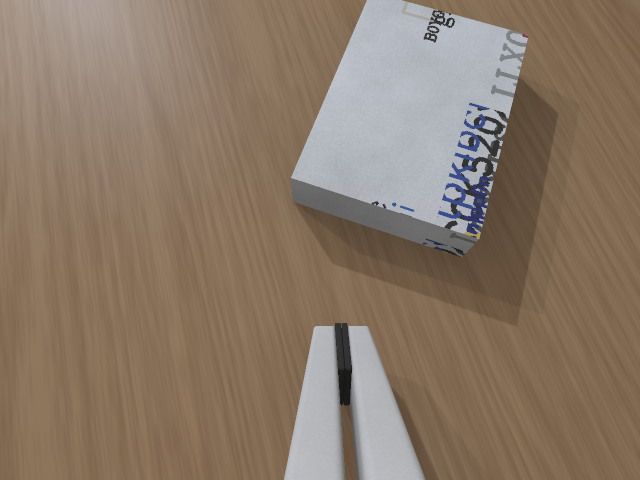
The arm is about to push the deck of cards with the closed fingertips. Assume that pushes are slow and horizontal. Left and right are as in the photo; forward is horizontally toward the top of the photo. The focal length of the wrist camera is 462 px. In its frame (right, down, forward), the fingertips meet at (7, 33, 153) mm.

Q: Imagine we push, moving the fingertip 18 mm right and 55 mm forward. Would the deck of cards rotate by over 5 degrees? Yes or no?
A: No

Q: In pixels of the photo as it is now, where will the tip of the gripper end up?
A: (387, 192)

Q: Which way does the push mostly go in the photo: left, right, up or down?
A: up

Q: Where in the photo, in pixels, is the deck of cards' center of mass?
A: (413, 116)

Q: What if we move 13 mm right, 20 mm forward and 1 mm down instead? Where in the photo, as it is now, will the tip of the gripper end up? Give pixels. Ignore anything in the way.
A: (376, 282)

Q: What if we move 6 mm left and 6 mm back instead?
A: (322, 360)

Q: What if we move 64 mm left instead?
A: (146, 339)
